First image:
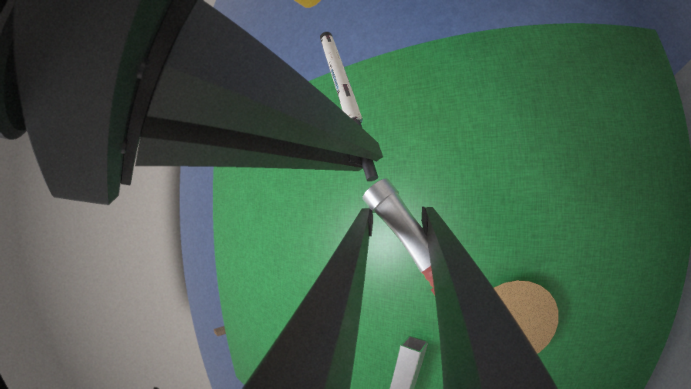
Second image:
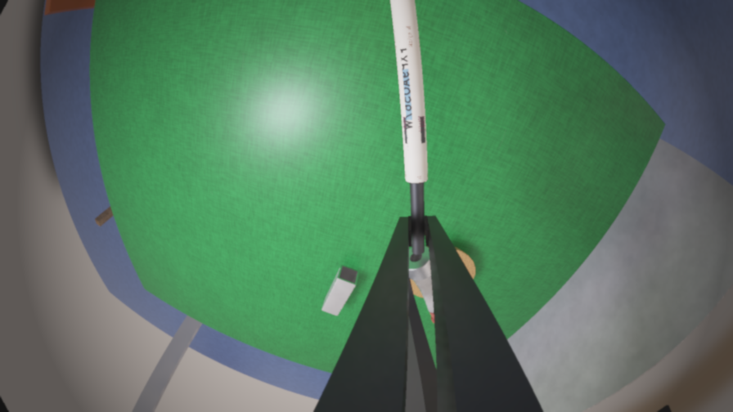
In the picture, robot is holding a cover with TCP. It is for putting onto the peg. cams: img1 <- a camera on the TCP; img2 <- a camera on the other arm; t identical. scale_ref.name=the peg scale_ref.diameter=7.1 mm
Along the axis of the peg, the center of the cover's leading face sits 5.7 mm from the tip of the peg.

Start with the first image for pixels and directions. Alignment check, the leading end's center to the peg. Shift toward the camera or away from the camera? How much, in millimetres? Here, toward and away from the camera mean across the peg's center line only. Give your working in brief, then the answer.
The first image: leading end at (375, 189), peg at (372, 178)
The second image: leading end at (415, 257), peg at (418, 251)
Let g be the gap along the axis, d the offset away from the first image's camera, and s the offset to the right in the first image
s ≈ -0.1 mm
In the first image it looks 6.3 mm out along the axis: 0.93 g + 0.37 d = 6.3
In the second image it looks 3.5 mm out along the axis: 0.83 g - 0.49 d - 0.28 s = 3.5
Solving: g = 5.7 mm, d = 2.6 mm
Final answer: Toward, 2.6 mm
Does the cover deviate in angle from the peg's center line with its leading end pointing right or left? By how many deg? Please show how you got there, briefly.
Leading end at (375, 189)
30 mm back along its center line: (407, 230)
If it were straight, that would be at (390, 239)
The difference has a component of 19.4 px right
At about 1.83 px/mm, that's 19.4 / 1.83 = 10.6 mm
Its back end leans asin(10.6 / 30) = 21° that way, so its leading end points left
Final answer: Left, 21 degrees
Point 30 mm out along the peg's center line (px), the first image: (387, 228)
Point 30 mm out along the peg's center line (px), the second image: (418, 290)
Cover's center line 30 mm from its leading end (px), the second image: (430, 287)
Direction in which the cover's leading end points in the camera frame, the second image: [-0.42, -0.77, -0.47]
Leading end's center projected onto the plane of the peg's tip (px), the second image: (415, 248)
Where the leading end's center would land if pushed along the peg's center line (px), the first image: (372, 180)
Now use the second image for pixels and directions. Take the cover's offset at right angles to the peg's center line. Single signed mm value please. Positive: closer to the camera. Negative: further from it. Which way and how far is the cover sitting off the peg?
-2.3
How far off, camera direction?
2.3 mm too far from the camera.
